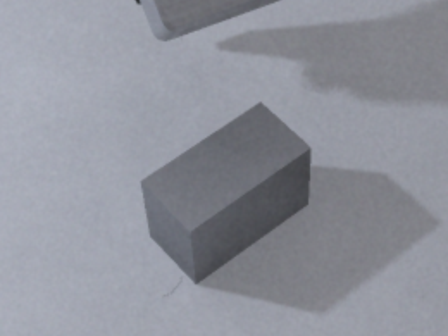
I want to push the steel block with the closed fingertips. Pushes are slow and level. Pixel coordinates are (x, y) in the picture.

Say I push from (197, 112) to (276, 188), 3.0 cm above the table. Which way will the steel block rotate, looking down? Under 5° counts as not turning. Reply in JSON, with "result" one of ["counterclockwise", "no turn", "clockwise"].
{"result": "clockwise"}
